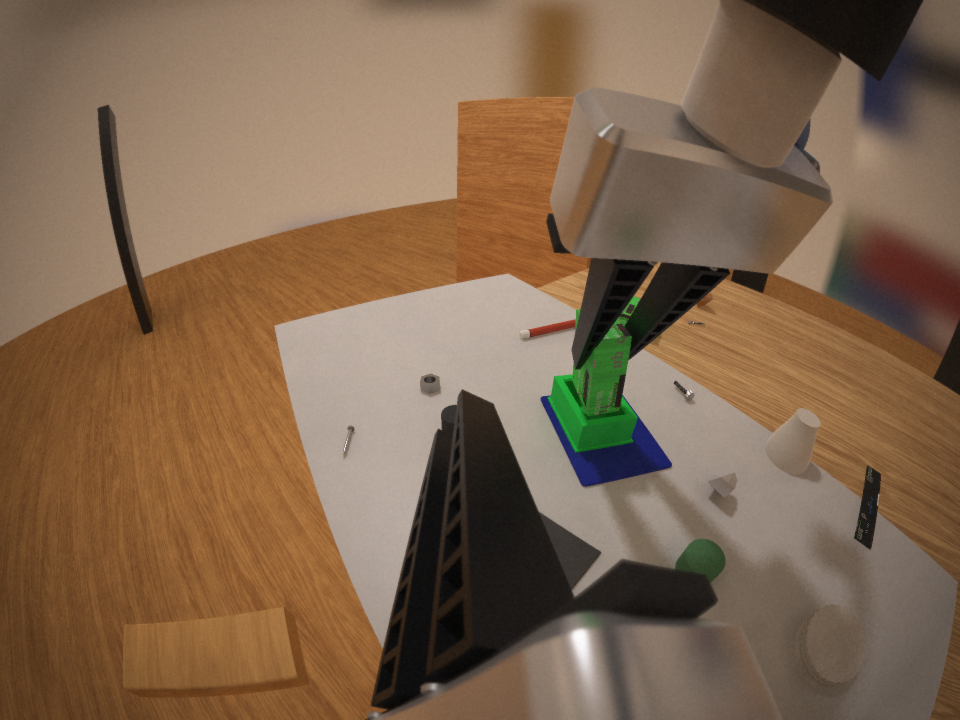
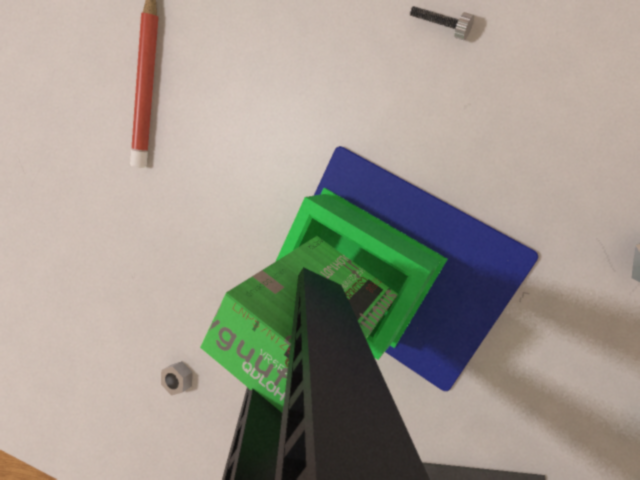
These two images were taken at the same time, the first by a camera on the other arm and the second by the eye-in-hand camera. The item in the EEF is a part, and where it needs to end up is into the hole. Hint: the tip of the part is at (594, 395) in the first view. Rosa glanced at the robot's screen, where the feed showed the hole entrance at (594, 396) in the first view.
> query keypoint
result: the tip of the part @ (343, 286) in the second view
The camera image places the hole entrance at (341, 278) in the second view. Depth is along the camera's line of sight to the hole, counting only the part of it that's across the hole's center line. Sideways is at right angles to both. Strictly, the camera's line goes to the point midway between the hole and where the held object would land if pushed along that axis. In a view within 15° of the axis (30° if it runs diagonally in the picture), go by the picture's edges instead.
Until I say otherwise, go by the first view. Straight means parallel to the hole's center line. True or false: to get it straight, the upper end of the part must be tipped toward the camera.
False

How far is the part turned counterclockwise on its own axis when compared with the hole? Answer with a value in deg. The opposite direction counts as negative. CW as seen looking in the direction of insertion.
-5.3

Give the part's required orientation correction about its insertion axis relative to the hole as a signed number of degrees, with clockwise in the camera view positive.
-5.3°

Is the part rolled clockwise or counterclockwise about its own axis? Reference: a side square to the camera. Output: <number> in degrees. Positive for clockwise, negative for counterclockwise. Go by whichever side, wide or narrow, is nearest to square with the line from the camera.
-23.0

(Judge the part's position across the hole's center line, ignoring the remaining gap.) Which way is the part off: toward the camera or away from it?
Toward the camera, 3.3 mm.
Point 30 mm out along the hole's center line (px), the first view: (602, 362)
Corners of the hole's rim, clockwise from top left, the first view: (564, 380), (599, 376), (626, 413), (587, 418)
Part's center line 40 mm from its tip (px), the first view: (600, 351)
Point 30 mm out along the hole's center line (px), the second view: (310, 296)
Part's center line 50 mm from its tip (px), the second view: (284, 341)
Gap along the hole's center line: 2.6 mm
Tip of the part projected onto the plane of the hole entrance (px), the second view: (345, 284)
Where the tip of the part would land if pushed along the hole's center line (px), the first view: (594, 398)
